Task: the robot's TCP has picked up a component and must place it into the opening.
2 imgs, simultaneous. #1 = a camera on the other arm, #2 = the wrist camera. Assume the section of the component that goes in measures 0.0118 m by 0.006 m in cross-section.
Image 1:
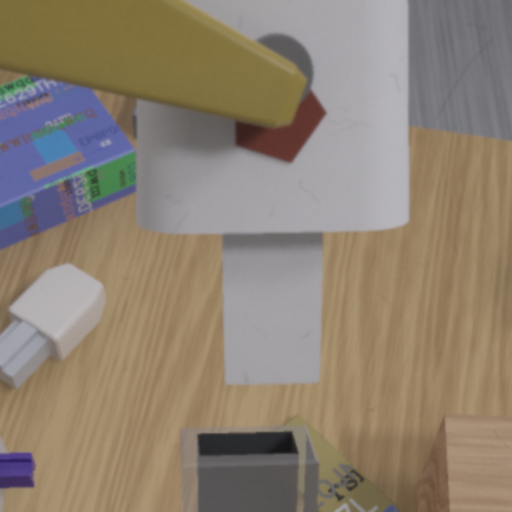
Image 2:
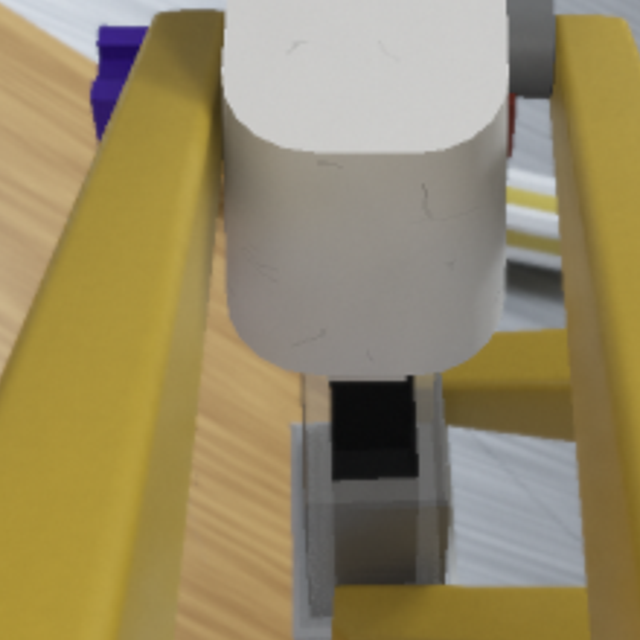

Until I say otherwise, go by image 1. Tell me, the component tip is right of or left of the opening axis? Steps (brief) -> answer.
Tip at (271,375), opening at (247,443)
Gap along the axis ≈ 9.3 mm
Pushed straight in, it lands at (269,441)
Its miss has a component of 22.5 px right
Scale that way ≈ 7.6 px/mm
Offset = 22.5 / 7.6 = 3.0 mm
Final answer: right
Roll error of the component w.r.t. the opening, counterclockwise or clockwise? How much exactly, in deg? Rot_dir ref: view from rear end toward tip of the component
clockwise, 3°
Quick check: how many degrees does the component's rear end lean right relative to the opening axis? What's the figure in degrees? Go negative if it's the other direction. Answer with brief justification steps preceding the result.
Tip at (271,375)
30 mm back along its center line: (271,129)
If it were straight, that would be at (276,129)
The difference has a component of 5.5 px left
At about 8.75 px/mm, that's 5.5 / 8.75 = 0.6 mm
Its rear end leans asin(0.6 / 30) = 1° that way, so its tip points right
Final answer: -1
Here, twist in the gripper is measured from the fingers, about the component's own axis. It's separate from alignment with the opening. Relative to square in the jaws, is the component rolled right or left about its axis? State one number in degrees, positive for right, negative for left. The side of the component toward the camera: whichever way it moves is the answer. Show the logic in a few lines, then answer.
Across its tip, its midline runs from (227,376) to (315,374)
Square in the fingers, that would run from (227,376) to (315,374)
So it's rolled about 0°
Final answer: 0
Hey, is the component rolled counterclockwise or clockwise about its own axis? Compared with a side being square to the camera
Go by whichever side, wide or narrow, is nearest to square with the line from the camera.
counterclockwise
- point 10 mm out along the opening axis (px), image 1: (247,371)
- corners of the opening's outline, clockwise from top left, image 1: (197,433), (292,431), (299,453), (199,456)
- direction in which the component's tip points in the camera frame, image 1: [0.01, 0.89, 0.45]
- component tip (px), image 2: (367,316)
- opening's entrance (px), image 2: (372,406)
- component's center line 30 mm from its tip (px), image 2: (367,102)
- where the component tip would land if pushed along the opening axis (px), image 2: (368,374)
